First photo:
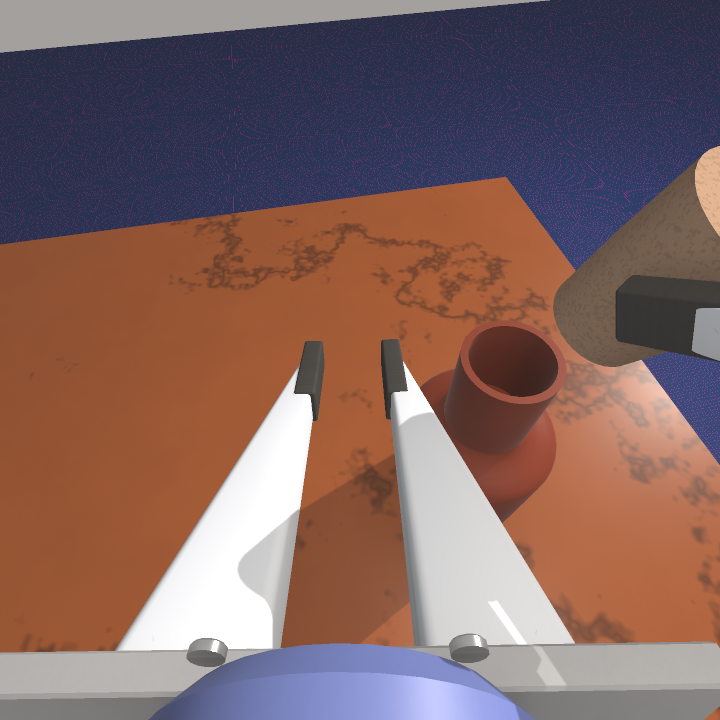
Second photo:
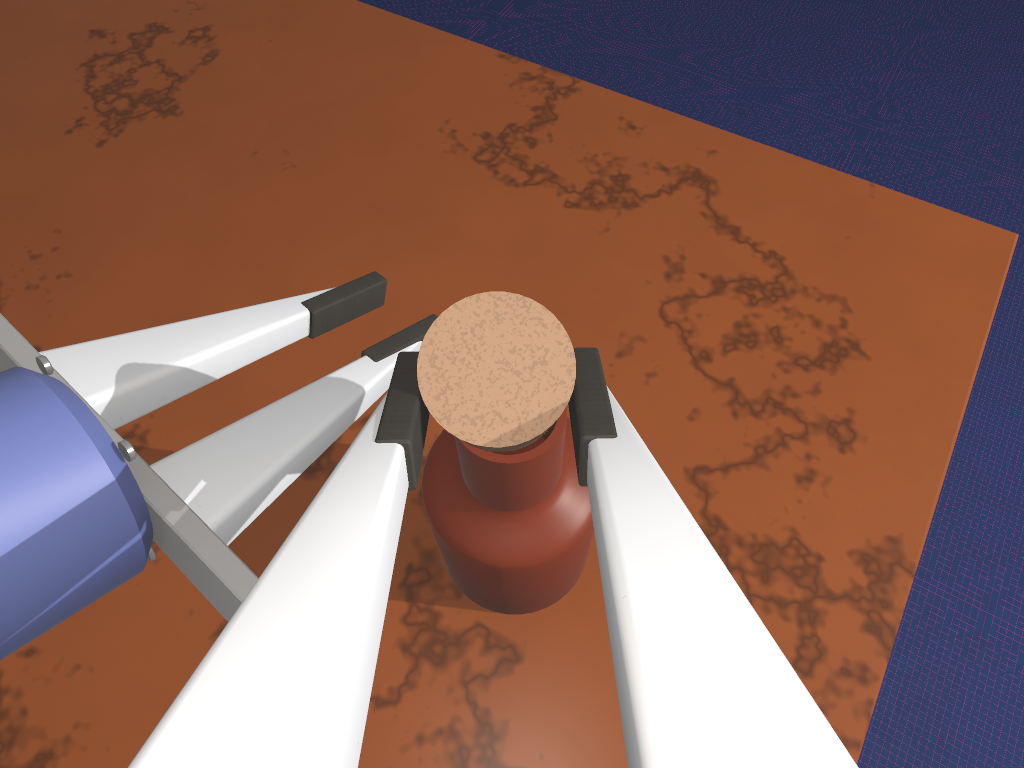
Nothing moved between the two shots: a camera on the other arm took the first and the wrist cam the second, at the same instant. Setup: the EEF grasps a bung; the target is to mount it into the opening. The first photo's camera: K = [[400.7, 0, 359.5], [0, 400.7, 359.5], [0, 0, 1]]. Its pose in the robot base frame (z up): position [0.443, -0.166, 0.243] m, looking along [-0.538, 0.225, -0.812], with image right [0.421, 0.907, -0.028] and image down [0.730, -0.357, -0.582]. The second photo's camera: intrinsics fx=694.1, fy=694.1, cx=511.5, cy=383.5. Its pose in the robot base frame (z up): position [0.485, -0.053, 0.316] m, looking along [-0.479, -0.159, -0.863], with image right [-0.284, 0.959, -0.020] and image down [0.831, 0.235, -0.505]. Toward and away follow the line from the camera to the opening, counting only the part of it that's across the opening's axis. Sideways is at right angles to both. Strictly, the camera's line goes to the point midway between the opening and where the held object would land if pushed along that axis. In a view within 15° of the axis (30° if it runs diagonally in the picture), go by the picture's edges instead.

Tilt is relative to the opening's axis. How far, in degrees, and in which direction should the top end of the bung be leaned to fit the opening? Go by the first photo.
19° to the left
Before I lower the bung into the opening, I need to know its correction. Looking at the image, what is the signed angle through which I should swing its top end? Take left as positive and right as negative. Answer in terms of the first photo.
19°
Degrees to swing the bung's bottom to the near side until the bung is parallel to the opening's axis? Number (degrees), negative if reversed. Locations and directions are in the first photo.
4
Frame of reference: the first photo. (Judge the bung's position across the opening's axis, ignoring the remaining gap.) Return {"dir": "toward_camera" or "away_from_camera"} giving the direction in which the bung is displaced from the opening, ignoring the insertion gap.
{"dir": "toward_camera"}
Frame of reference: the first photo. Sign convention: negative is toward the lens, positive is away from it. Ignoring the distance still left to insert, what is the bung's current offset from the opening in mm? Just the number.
-4.3
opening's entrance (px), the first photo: (512,359)
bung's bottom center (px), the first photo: (598,320)
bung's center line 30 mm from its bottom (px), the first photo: (714,251)
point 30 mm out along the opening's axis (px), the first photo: (541,298)
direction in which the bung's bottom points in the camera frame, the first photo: [-0.20, 0.35, 0.92]
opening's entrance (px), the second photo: (508,409)
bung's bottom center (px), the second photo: (501,400)
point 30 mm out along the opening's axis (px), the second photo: (506,357)
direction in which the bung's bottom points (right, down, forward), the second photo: [0.01, 0.18, 0.98]
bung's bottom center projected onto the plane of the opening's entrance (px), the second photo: (505,456)
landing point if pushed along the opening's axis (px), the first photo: (550,389)
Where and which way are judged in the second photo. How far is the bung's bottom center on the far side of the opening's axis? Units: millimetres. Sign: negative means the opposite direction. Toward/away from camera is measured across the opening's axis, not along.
-15.8
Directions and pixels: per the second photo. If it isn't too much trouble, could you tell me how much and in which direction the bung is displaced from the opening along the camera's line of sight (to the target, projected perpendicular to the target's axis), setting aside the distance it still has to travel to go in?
15.8 mm toward the camera
